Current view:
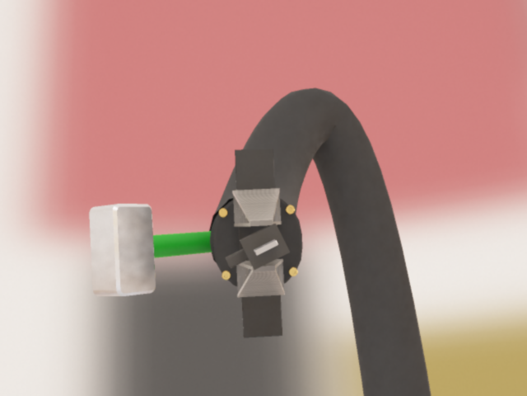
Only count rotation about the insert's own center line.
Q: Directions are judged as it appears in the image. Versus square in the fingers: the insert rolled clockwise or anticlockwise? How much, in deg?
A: 24° anticlockwise
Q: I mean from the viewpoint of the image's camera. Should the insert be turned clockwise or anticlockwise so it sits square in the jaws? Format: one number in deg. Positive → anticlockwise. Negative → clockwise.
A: -24
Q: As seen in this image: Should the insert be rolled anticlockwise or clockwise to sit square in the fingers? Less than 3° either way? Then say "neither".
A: Clockwise
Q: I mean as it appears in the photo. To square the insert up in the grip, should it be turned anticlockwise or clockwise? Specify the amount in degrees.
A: 24° clockwise
